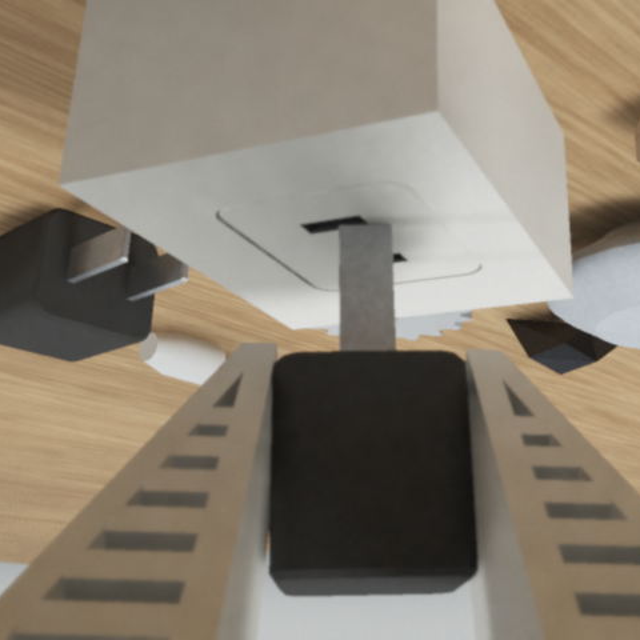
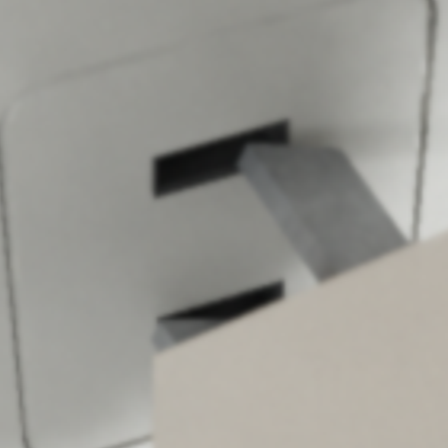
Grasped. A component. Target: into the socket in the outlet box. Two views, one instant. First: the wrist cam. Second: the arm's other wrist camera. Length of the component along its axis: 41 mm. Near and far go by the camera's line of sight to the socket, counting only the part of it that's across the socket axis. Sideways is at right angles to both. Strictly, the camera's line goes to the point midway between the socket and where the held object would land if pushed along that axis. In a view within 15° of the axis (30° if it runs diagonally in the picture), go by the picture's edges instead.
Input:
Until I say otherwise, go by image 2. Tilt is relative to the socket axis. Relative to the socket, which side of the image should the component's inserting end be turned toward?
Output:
Right
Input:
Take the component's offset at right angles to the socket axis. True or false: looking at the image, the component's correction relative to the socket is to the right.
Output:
False
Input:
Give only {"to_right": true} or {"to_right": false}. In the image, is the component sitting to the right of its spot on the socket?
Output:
{"to_right": true}
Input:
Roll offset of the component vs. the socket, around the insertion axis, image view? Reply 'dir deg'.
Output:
cw 25.1
